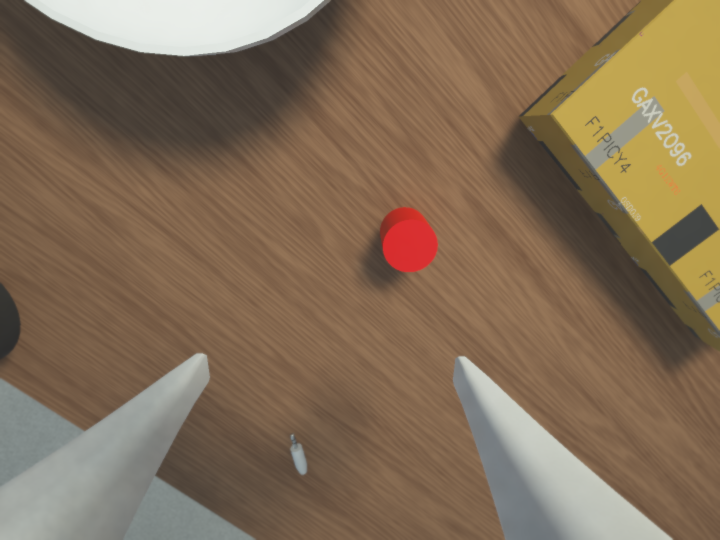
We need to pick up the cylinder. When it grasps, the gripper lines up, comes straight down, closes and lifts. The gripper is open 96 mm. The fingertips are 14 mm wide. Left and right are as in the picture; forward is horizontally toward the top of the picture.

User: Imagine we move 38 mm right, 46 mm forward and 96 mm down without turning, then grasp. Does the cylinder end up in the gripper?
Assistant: No.

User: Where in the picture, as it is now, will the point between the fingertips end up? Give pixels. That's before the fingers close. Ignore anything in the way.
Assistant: (406, 204)
